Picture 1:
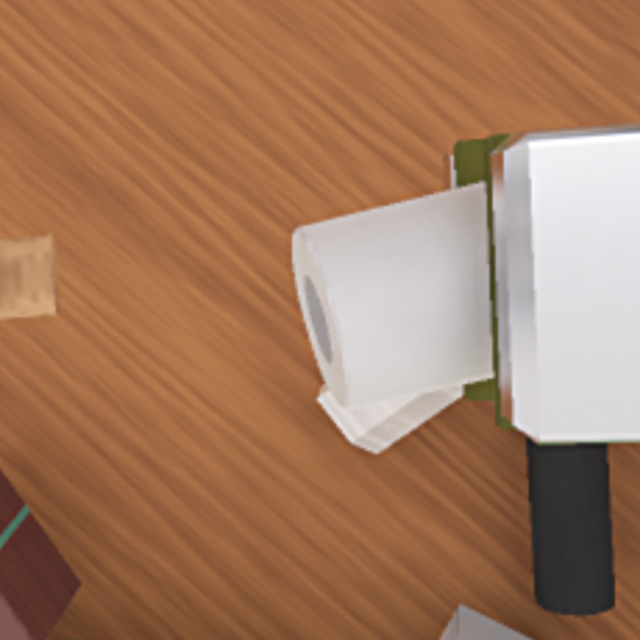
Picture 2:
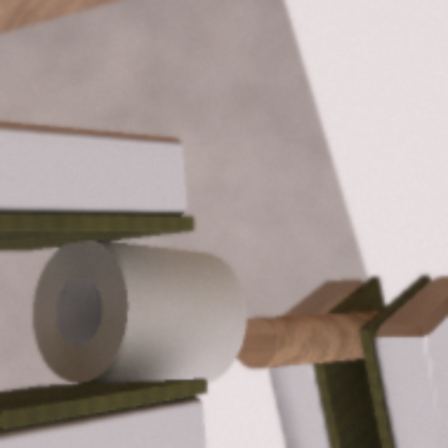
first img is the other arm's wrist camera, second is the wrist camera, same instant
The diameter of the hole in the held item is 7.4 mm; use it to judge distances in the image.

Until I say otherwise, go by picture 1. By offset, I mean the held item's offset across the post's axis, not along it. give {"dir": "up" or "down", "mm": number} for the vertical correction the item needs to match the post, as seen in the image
{"dir": "up", "mm": 4.9}

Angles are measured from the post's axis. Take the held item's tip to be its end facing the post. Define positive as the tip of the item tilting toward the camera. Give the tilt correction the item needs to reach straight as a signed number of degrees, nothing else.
-4

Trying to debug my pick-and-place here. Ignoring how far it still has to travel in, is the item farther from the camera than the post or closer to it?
Farther

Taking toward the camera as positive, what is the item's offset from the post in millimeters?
-3.6 mm

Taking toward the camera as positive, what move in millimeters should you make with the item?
3.6 mm

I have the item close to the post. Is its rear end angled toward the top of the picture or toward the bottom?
Top

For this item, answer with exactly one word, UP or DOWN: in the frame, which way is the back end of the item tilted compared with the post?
UP
